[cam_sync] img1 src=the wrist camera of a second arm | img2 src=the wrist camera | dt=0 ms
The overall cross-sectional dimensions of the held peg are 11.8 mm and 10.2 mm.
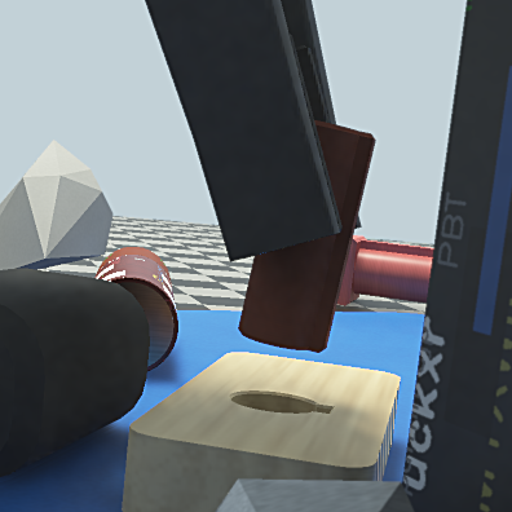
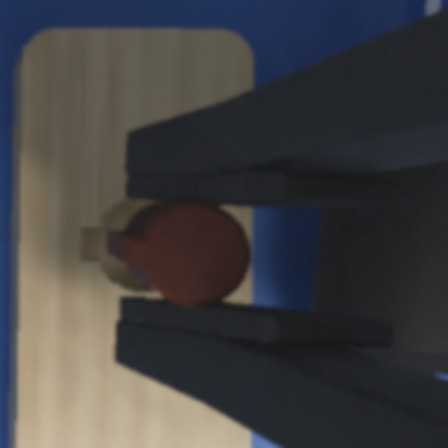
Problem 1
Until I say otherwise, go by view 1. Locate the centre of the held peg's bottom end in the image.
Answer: (274, 341)
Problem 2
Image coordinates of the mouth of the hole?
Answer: (274, 401)
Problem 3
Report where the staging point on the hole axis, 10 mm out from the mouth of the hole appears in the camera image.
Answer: (283, 327)
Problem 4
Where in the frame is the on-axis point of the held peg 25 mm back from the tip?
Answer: (317, 153)
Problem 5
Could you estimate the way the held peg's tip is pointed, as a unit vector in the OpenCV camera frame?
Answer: [-0.21, 0.97, 0.14]
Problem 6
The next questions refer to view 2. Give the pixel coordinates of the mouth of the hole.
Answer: (143, 243)
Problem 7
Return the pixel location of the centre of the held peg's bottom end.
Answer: (165, 244)
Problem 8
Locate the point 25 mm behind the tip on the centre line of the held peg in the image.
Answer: (191, 252)
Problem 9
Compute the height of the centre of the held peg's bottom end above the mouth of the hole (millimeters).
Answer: 8.1 mm
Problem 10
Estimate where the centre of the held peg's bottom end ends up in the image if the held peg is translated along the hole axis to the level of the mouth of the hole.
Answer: (151, 243)
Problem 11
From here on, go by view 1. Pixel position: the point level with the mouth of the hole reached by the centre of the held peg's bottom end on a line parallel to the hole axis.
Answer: (267, 400)
